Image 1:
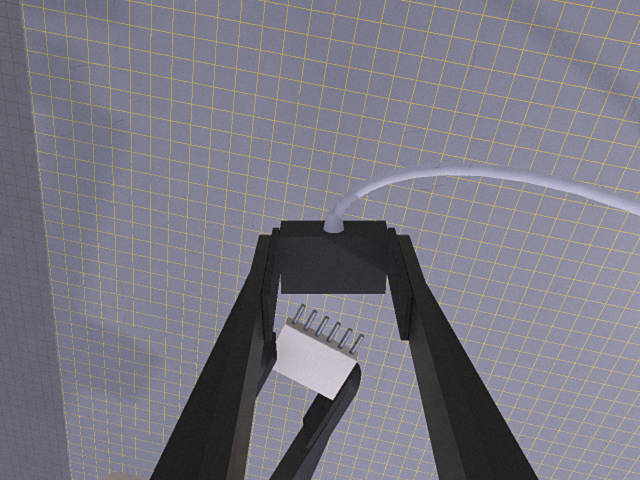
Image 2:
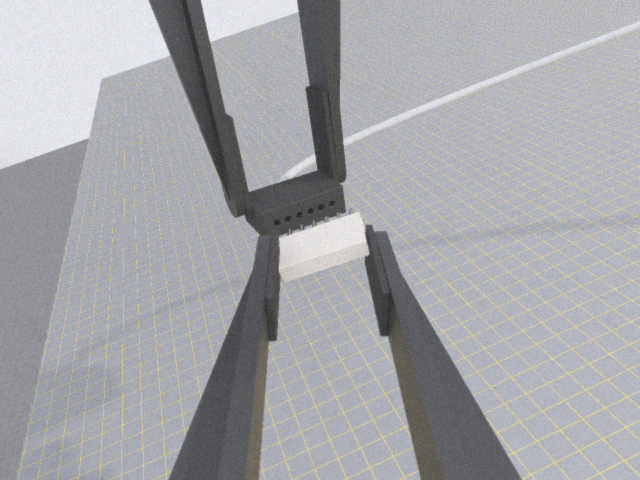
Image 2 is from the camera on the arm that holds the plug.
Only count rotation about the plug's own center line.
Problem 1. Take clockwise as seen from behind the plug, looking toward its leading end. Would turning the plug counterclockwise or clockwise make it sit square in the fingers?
Clockwise
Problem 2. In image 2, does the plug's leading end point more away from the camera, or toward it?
Away
